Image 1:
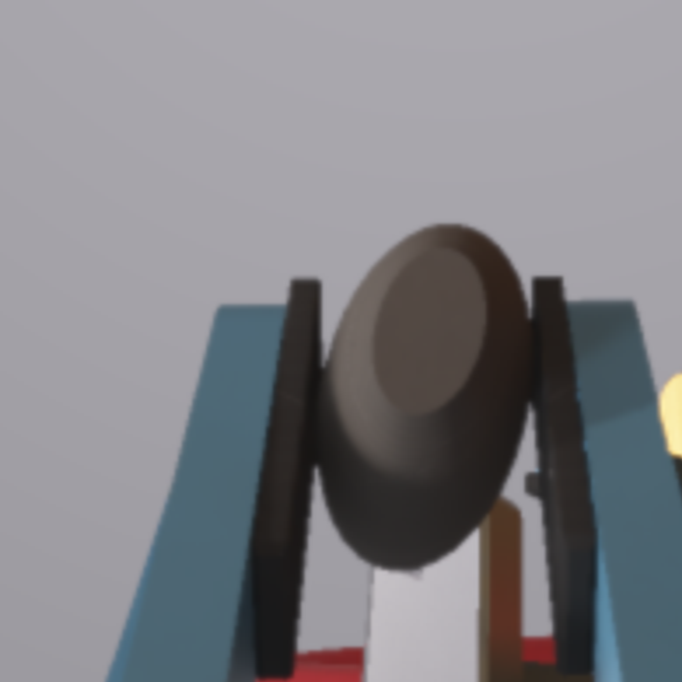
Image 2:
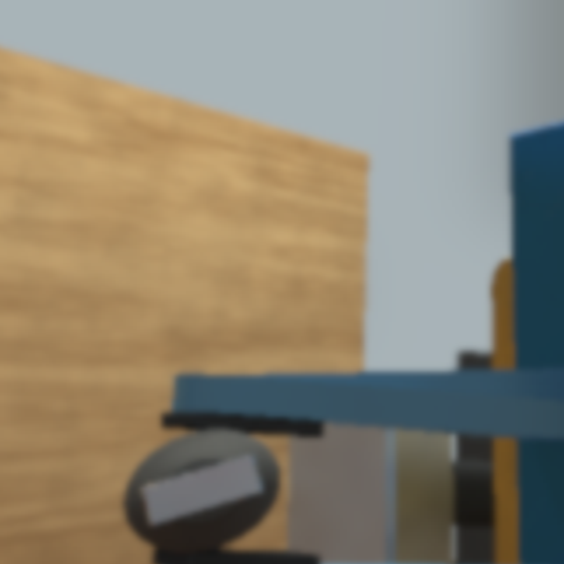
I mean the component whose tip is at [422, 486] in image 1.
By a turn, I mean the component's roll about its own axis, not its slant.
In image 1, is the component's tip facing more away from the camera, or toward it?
away

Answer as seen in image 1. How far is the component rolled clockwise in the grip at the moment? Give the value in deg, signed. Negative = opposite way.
19
